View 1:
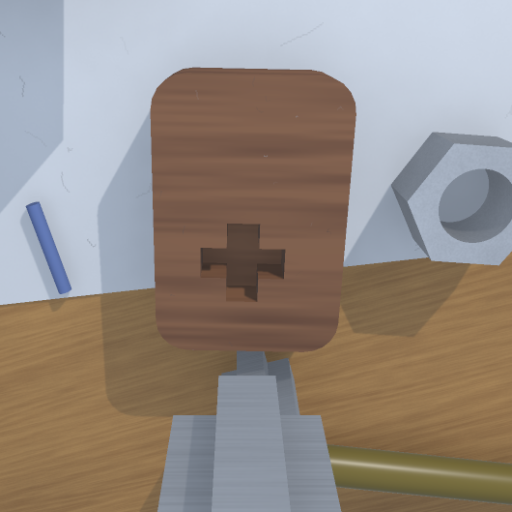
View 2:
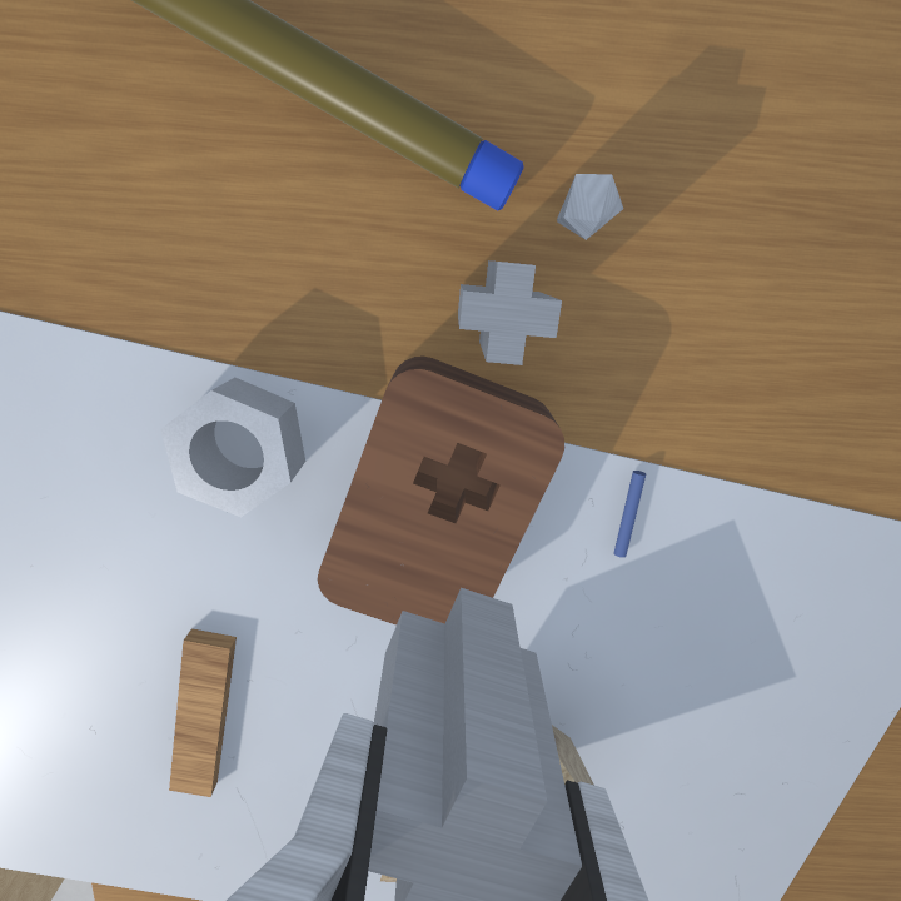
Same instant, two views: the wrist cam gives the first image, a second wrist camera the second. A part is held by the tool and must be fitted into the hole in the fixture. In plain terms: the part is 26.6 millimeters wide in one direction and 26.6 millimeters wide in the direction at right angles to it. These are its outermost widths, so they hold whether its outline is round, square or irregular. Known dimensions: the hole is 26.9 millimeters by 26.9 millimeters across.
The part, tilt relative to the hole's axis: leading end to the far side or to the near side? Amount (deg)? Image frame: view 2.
0 degrees
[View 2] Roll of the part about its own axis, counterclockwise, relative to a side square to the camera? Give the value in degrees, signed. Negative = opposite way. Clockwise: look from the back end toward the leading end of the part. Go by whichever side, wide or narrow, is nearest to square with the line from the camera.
-22
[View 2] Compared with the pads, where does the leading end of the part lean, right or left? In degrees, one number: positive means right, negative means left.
0
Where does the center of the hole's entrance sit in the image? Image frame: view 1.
(242,263)
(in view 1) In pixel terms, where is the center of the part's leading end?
(246,438)
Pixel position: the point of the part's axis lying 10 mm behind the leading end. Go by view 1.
(247,479)
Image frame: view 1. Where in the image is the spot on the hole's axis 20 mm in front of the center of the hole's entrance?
(243,291)
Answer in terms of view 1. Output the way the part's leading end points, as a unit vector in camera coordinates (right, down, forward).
[0.00, -0.31, 0.95]
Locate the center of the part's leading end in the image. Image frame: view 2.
(460,652)
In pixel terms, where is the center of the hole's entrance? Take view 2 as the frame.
(456,484)
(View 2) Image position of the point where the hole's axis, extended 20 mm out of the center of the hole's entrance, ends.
(457,510)
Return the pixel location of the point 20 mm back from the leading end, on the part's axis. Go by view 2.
(462,741)
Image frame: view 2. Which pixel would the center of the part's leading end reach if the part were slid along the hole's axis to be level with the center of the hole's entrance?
(456,484)
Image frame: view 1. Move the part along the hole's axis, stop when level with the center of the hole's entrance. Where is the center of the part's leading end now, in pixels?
(242,263)
